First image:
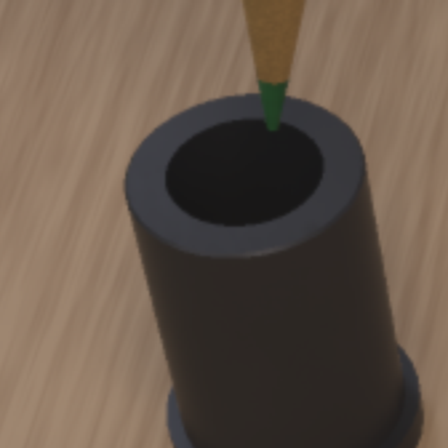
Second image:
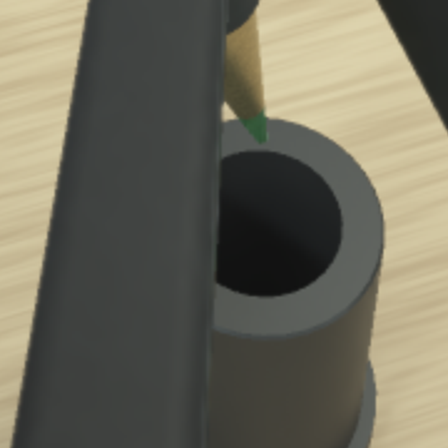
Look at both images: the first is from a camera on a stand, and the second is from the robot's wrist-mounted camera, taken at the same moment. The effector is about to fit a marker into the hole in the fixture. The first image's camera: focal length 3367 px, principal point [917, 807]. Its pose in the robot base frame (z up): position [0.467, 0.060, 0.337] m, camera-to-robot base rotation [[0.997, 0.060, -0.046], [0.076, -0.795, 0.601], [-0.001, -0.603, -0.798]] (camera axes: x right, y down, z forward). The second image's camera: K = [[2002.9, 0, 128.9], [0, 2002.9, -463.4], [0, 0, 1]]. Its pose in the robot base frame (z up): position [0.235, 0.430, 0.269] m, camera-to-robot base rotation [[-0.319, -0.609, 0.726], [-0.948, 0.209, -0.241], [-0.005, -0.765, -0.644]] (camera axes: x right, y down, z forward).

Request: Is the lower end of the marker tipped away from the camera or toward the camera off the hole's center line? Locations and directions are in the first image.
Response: Toward

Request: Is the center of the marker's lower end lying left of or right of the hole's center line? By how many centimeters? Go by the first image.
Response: Right, 0.45 cm

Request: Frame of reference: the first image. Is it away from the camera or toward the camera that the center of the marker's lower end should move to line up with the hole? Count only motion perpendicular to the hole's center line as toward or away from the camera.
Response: Away

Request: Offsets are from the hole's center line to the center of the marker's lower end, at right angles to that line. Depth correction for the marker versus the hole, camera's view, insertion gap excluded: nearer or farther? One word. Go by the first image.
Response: farther

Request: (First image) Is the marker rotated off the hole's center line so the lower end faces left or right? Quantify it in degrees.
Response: Left, 10 deg
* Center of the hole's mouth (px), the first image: [244, 171]
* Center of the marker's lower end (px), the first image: [272, 127]
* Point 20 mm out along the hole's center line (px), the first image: [218, 47]
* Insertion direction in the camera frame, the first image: [0.00, 0.60, 0.80]
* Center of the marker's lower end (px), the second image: [261, 138]
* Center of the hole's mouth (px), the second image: [261, 221]
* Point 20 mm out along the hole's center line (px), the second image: [267, 128]
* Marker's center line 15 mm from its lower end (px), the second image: [232, 65]
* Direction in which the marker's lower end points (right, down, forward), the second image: [0.27, 0.75, 0.60]
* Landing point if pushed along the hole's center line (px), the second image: [259, 180]
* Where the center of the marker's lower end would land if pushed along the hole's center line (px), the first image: [283, 183]

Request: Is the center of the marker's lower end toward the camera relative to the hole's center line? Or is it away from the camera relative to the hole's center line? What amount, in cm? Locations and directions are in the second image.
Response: Away, 0.56 cm

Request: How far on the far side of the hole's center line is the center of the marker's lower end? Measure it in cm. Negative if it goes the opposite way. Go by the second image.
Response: 0.56
